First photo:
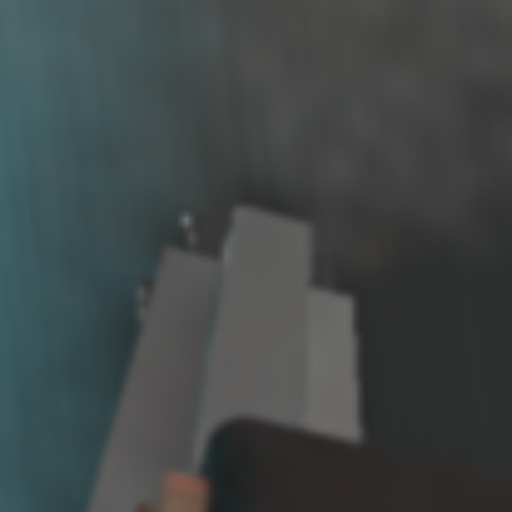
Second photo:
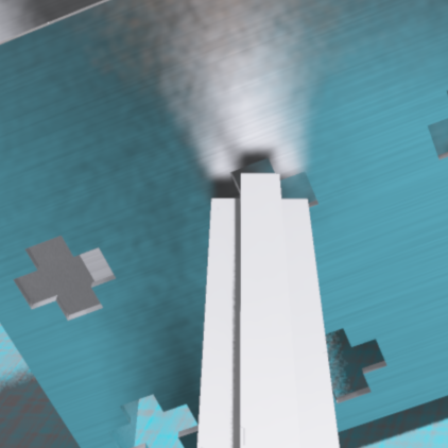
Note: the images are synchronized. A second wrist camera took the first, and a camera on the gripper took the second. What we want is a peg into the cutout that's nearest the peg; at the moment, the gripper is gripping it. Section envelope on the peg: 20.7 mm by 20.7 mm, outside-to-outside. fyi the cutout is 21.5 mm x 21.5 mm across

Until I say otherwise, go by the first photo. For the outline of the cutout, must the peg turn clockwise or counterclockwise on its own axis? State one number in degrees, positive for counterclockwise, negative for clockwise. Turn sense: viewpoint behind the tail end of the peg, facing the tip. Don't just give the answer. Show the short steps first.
Across its tip, its midline runs from (156, 284) to (342, 336)
Matched to the cutout, that would run from (153, 322) to (344, 298)
So it's rolled about 22° clockwise
=> 22
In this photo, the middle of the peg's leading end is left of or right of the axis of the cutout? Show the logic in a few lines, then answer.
Tip at (248, 310), cutout at (239, 308)
Gap along the axis ≈ 5.6 mm
Pushed straight in, it lands at (249, 292)
Its miss has a component of 9.1 px right
Scale that way ≈ 9.09 px/mm
Offset = 9.1 / 9.09 = 1.0 mm
=> Right
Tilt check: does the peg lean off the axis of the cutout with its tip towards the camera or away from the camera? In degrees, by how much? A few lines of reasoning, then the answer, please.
If it were straight, the peg would be seen about 20° from end-on
It's seen about 17° from end-on
Its tail end leans 20 - 17 = 3° towards the camera, so its tip points away from the camera
=> 3° away
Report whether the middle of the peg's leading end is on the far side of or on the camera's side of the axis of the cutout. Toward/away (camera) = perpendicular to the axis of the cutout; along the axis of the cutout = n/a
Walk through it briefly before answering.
The first photo: tip at (248, 310), cutout at (239, 308)
The second photo: tip at (259, 215), cutout at (266, 204)
Let g be the gap along the axis, d the offset away from the first photo's camera, and s the offset to the right in the first photo
s ≈ 1.0 mm
In the first photo it looks 0.1 mm out along the axis: 0.33 g + 0.94 d - 0.01 s = 0.1
In the second photo it looks 2.1 mm out along the axis: 0.51 g - 0.07 d - 0.86 s = 2.1
Solving: g = 5.6 mm, d = -1.8 mm
=> Camera's side
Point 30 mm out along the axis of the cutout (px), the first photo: (233, 423)
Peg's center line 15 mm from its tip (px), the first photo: (243, 358)
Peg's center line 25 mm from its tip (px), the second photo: (261, 285)
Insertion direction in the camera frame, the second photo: [-0.05, -0.41, 0.91]
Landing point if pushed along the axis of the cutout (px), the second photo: (257, 202)
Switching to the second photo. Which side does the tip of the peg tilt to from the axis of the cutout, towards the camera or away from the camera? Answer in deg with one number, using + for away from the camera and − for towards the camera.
-2
